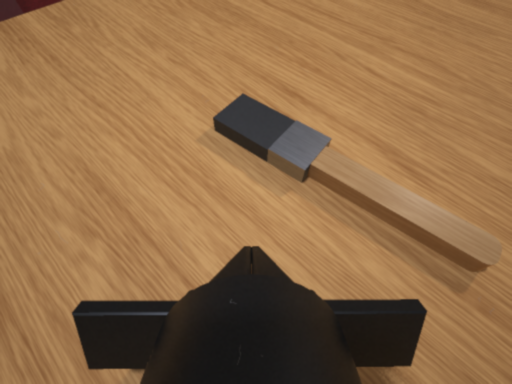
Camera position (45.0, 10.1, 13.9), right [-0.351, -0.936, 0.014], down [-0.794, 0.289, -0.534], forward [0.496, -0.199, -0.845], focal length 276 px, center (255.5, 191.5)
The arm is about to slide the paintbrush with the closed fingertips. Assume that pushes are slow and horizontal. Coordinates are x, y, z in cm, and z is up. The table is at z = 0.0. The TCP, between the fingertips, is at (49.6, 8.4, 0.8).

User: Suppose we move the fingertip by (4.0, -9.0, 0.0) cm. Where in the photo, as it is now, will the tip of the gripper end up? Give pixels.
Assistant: (362, 146)

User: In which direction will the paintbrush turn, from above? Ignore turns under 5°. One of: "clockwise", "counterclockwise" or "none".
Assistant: counterclockwise

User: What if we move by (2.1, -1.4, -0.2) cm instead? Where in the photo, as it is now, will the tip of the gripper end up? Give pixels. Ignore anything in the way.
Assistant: (262, 208)

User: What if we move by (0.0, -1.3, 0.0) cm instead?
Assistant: (274, 241)

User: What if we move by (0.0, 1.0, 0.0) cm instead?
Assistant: (231, 257)
